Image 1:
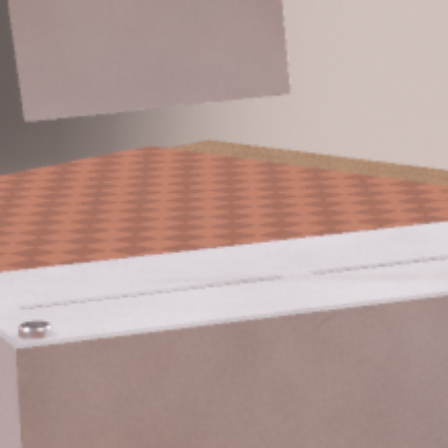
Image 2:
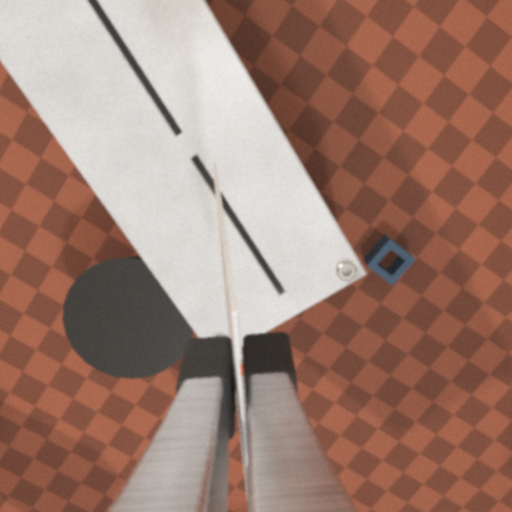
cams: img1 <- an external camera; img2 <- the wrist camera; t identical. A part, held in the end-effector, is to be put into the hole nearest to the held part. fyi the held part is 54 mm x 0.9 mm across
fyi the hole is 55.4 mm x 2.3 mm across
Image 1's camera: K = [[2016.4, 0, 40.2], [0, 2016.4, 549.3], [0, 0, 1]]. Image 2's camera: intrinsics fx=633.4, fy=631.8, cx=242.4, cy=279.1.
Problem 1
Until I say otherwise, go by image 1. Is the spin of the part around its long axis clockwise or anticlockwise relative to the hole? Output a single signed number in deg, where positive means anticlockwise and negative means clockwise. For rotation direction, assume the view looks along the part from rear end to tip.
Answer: -28
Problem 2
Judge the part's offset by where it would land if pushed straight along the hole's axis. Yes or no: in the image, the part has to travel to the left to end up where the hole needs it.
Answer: Yes
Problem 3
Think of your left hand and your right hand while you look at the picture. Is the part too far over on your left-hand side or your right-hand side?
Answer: It's too far over on the right-hand side.
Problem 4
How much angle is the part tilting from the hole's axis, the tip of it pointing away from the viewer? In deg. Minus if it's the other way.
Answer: 2
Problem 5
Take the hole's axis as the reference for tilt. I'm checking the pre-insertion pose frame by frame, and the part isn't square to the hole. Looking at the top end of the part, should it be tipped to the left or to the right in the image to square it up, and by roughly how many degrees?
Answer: To the right, about 5°
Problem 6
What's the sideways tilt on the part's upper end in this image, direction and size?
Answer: Left, 5°
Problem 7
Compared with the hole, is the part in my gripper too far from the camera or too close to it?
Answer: It's too far from the camera.
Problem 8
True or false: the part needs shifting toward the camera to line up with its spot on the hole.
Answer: True
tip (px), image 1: [155, 108]
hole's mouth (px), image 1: [151, 291]
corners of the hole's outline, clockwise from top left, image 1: [20, 306], [274, 276], [279, 278], [23, 308]
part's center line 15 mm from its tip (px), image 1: [147, 32]
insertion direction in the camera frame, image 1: [0.05, 0.94, 0.35]
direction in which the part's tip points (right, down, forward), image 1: [0.14, 0.92, 0.37]
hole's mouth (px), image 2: [240, 228]
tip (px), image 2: [223, 259]
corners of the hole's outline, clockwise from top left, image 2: [191, 159], [197, 155], [286, 292], [280, 296]
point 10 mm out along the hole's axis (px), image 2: [241, 236]
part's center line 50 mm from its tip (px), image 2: [234, 351]
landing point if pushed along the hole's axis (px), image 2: [223, 226]
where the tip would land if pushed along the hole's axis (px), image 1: [161, 285]
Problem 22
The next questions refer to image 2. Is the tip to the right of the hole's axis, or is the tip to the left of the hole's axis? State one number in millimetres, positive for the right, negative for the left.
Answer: -5.5
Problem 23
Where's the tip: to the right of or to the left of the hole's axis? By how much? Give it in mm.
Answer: left, 5.5 mm
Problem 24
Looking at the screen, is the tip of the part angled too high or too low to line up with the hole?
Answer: Too high
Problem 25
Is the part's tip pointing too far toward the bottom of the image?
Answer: No
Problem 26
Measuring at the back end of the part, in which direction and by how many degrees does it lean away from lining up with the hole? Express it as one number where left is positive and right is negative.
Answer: -3°
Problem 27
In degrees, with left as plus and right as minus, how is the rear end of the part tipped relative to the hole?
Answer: -3°
